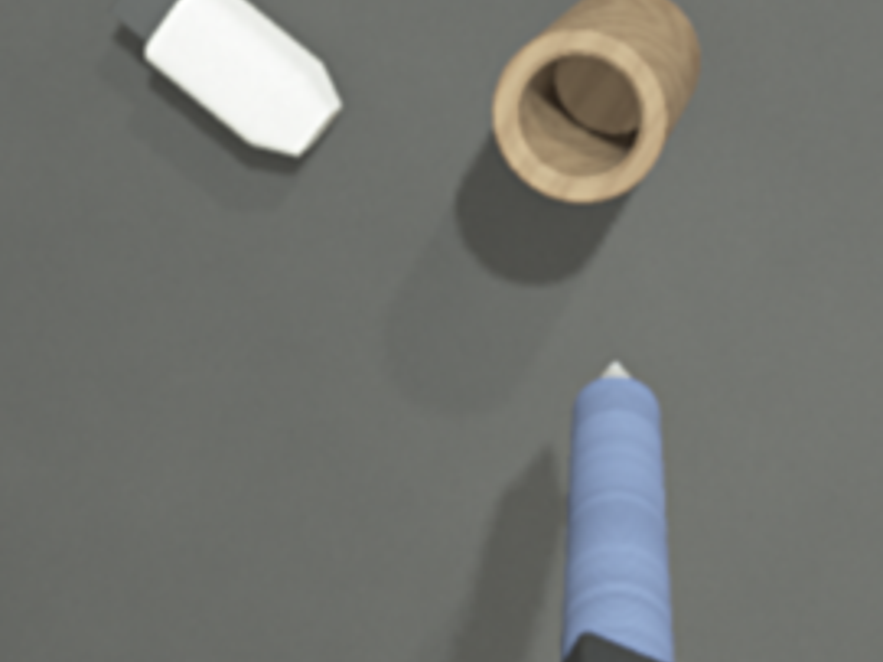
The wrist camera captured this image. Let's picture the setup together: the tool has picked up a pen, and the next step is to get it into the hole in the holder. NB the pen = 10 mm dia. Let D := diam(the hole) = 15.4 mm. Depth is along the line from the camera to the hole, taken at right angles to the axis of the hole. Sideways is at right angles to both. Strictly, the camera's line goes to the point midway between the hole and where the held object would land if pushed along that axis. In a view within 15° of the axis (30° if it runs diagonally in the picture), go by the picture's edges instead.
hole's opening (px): (578, 117)
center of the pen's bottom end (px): (615, 367)
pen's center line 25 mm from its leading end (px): (615, 476)
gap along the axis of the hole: 0.0087 m
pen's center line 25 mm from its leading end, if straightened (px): (576, 454)
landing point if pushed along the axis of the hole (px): (626, 341)
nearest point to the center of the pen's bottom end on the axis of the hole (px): (564, 134)
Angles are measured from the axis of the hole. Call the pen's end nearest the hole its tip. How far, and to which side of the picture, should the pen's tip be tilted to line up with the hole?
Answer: 11.1° to the right
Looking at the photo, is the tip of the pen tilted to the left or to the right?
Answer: To the left.
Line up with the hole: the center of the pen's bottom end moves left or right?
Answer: left
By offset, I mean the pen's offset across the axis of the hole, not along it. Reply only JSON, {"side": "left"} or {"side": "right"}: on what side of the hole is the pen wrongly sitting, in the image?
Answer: {"side": "right"}
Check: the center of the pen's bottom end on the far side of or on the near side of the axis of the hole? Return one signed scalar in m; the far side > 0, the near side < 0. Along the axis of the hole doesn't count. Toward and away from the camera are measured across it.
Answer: 0.0217
